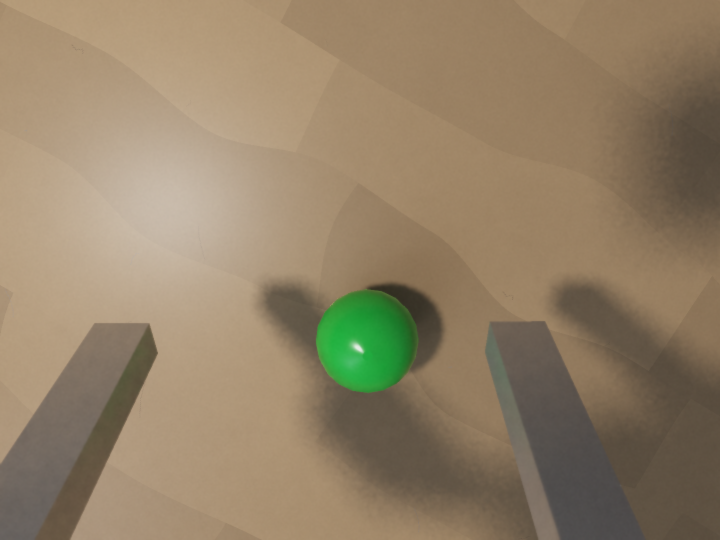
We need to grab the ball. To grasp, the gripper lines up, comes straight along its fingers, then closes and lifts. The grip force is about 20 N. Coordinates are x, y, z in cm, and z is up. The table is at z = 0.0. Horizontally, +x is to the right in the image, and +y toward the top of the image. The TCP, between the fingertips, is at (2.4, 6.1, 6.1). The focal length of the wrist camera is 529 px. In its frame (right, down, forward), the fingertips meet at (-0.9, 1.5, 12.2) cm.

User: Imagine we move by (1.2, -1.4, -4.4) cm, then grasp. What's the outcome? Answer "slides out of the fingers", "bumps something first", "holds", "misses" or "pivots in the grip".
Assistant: holds

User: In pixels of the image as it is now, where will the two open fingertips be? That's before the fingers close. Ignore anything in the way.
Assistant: (249, 344) and (491, 343)

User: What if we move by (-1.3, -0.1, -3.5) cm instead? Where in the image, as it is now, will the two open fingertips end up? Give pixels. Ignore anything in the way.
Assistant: (158, 308) and (416, 307)

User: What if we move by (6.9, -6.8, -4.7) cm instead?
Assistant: (425, 495) and (654, 495)

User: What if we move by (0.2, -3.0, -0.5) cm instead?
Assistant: (176, 448) and (485, 447)

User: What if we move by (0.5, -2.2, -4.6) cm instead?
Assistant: (227, 364) and (466, 364)
